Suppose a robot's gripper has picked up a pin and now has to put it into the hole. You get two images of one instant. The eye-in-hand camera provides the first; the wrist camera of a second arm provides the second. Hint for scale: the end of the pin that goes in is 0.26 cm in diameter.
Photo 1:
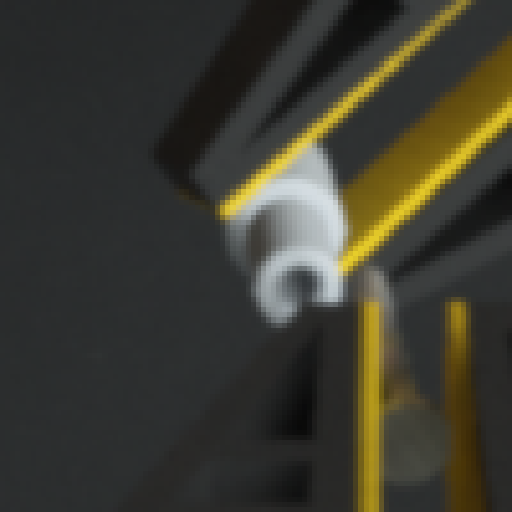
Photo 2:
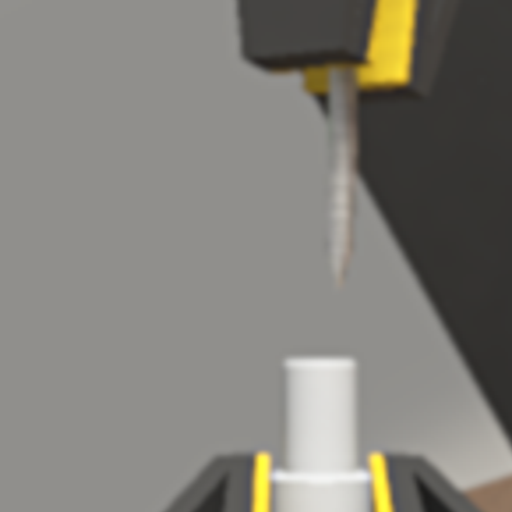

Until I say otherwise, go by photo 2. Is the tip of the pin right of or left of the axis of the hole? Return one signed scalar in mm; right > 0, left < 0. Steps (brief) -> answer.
Tip at (338, 289), hole at (319, 360)
Gap along the axis ≈ 6.6 mm
Pushed straight in, it lands at (338, 359)
Its miss has a component of 18.3 px right
Scale that way ≈ 10.37 px/mm
Offset = 18.3 / 10.37 = 1.8 mm
So: 1.8
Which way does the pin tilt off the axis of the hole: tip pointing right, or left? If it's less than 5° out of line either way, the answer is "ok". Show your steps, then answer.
Tip at (338, 289)
20 mm back along its center line: (344, 79)
If it were straight, that would be at (337, 79)
The difference has a component of 6.8 px right
At about 10.43 px/mm, that's 6.8 / 10.43 = 0.7 mm
Its back end leans asin(0.7 / 20) = 2° that way, so its tip points left
So: ok
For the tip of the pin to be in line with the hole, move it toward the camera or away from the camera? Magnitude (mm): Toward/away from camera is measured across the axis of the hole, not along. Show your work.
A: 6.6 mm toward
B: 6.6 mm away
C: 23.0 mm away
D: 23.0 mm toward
Photo 2: tip at (338, 289), hole at (319, 360)
Photo 1: tip at (363, 264), hole at (298, 290)
Let g be the gap along the axis, d the offset away from photo 2's camera, and s the offset to the right in photo 2
s ≈ 1.8 mm
In photo 2 it looks 6.7 mm out along the axis: 1.0 g - 0.02 d = 6.7
In photo 1 it looks 5.4 mm across the axis (right is positive): -0.92 d - 0.38 s = 5.4
Solving: g = 6.6 mm, d = -6.6 mm
So: B
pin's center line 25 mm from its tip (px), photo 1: (401, 413)
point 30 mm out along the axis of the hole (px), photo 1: (339, 480)
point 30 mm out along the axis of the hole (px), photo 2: (319, 60)
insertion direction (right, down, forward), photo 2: [0.00, 1.00, -0.10]
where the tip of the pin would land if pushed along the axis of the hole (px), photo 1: (353, 230)
